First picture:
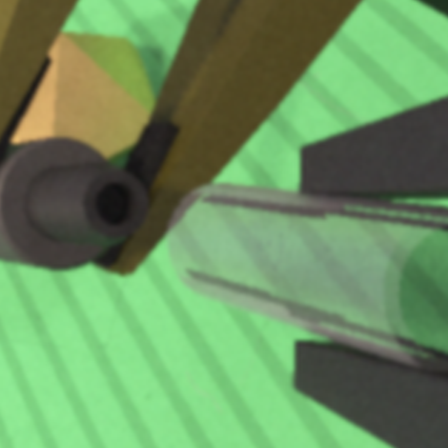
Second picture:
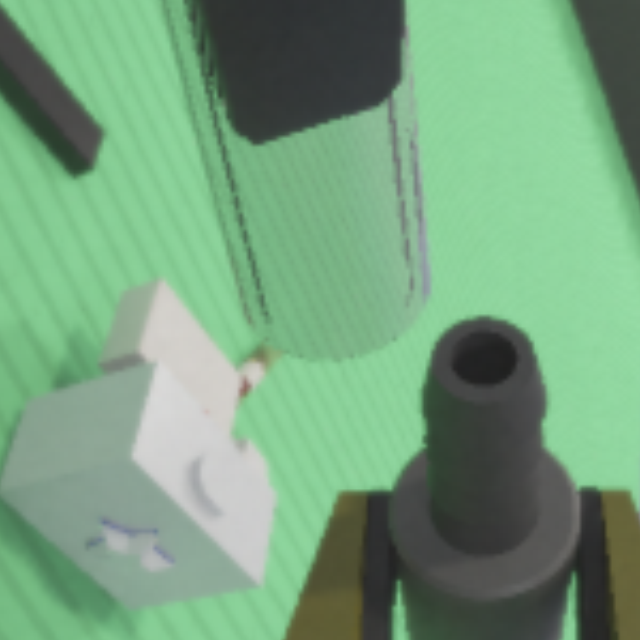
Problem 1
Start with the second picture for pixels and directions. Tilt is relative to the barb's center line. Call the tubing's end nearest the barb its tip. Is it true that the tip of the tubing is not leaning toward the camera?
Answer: No

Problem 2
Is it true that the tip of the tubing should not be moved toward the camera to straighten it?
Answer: Yes

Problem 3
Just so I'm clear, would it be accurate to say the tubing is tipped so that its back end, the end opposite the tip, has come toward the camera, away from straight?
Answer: No

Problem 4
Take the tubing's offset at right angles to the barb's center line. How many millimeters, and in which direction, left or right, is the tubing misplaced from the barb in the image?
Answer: 9.4 mm, left

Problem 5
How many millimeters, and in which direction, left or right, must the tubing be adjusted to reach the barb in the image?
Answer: 9.4 mm, right

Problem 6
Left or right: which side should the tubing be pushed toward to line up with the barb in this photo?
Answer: right
